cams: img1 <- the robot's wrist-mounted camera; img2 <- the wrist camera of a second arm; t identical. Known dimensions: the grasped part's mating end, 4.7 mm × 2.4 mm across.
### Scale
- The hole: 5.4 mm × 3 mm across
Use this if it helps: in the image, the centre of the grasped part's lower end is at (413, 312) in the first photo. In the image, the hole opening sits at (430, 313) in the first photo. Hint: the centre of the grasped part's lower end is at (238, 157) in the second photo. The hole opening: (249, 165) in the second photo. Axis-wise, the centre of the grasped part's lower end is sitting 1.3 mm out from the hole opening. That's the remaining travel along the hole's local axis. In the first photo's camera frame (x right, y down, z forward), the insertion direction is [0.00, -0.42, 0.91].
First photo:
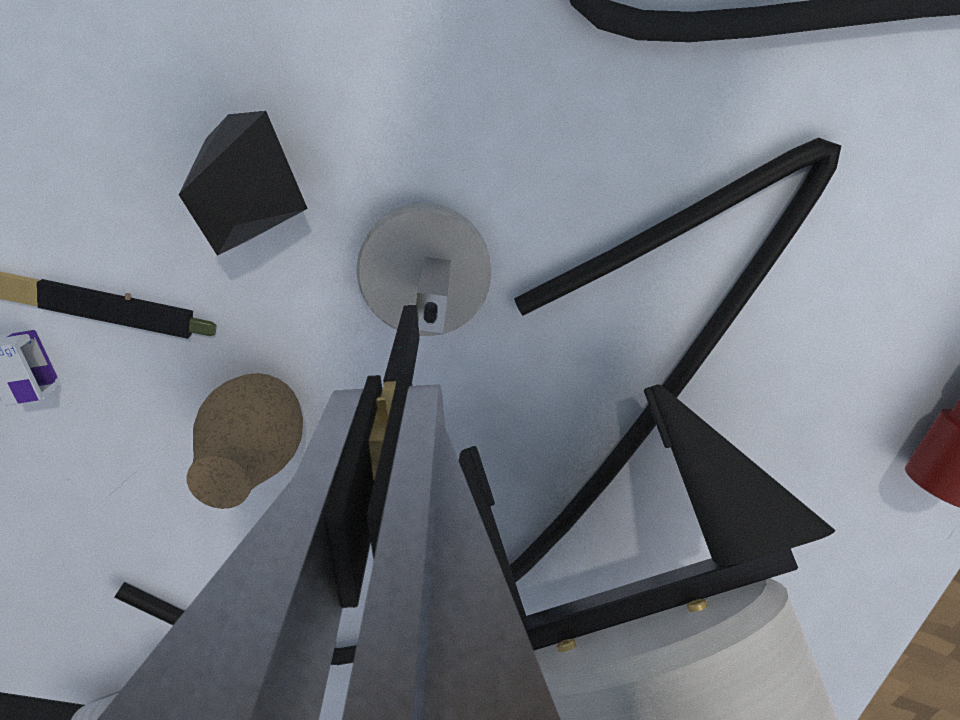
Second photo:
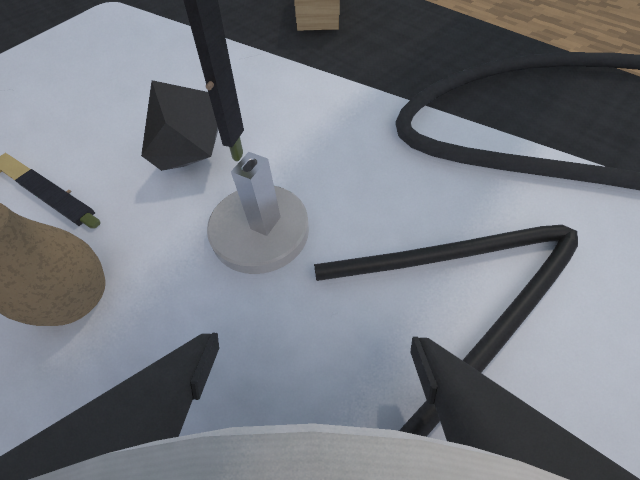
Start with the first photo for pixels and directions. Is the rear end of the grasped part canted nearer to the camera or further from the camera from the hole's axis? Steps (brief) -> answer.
If it were straight, the grasped part would be seen about 22° from end-on
It's seen about 18° from end-on
Its rear end leans 22 - 18 = 4° nearer to the camera, so its tip points further from the camera
=> Nearer
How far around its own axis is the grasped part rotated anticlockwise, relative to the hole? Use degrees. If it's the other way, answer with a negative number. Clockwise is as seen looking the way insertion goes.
11
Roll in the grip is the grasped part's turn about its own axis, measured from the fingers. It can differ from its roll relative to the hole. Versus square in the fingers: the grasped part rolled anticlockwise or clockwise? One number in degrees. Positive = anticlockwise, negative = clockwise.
0
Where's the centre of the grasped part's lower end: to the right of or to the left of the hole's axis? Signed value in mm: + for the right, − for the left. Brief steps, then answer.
Tip at (413, 312), hole at (430, 313)
Gap along the axis ≈ 1.3 mm
Pushed straight in, it lands at (414, 310)
Its miss has a component of 16.1 px to the left
Scale that way ≈ 4.21 px/mm
Offset = 16.1 / 4.21 = 3.8 mm
=> -3.8
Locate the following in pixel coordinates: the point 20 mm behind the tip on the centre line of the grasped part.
(407, 341)
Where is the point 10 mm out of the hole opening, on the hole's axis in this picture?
(427, 329)
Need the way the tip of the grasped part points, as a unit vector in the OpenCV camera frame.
[-0.02, -0.36, 0.93]
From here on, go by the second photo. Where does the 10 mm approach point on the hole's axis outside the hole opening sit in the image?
(242, 138)
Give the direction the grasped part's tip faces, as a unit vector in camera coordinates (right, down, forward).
[0.00, 0.60, 0.80]
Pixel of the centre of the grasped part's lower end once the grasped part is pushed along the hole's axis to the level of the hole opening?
(239, 160)
